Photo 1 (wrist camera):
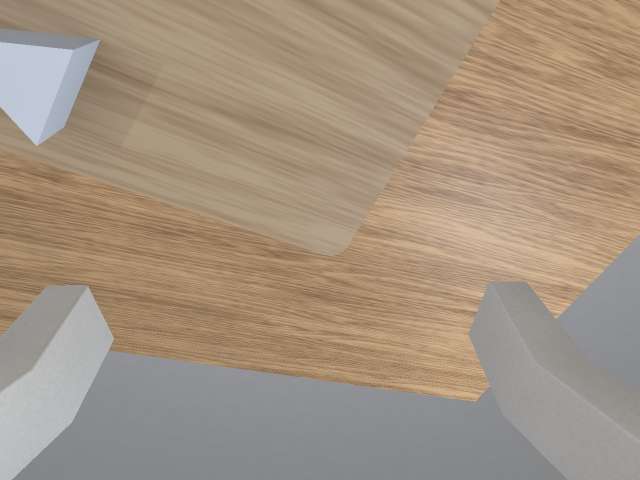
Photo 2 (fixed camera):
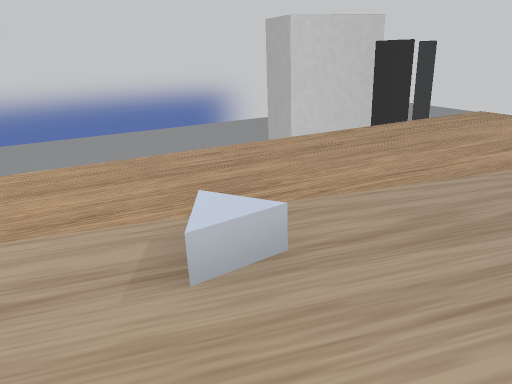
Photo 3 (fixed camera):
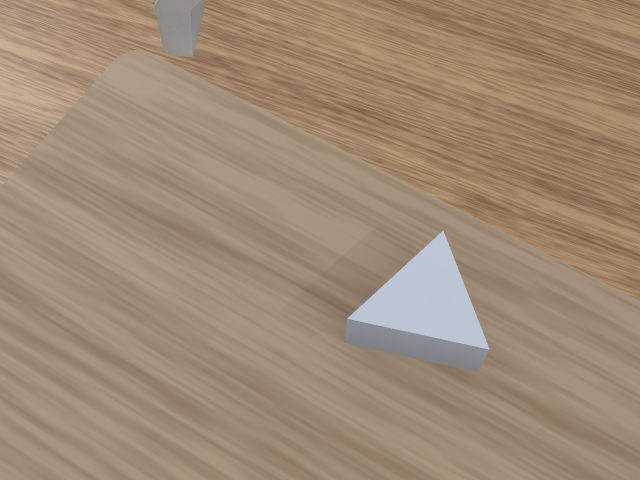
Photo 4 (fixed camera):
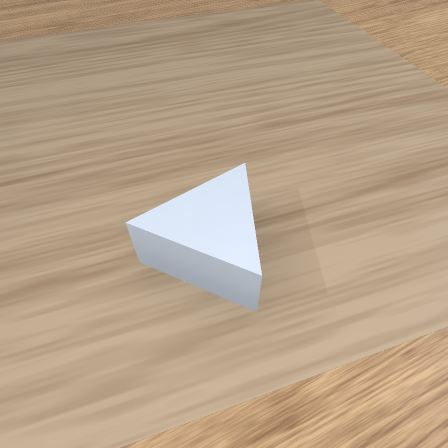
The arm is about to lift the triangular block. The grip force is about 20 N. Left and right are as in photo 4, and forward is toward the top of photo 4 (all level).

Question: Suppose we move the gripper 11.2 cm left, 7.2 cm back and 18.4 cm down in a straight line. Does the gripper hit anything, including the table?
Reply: Yes
